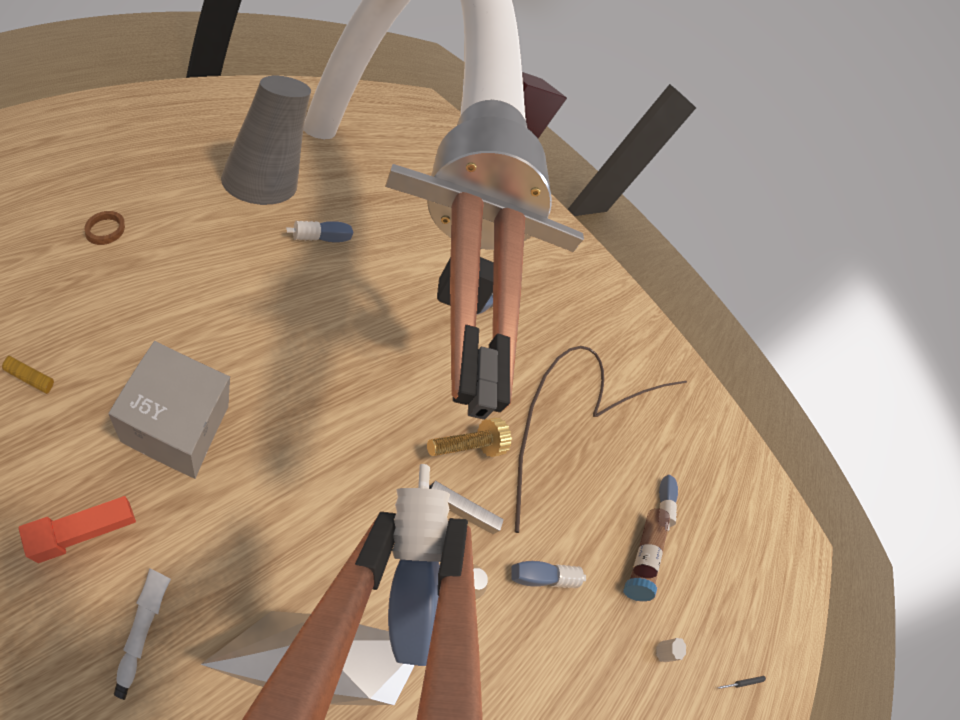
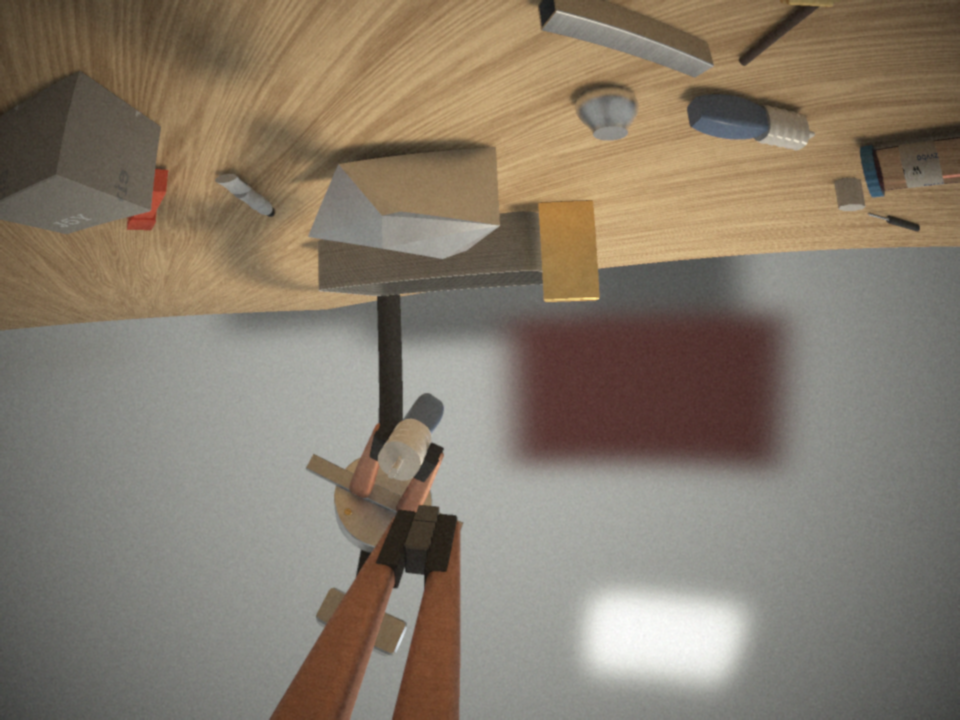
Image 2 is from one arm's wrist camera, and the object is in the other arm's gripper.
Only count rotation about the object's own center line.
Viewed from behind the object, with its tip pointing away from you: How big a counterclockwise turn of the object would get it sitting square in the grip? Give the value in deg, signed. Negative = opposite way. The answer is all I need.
-9
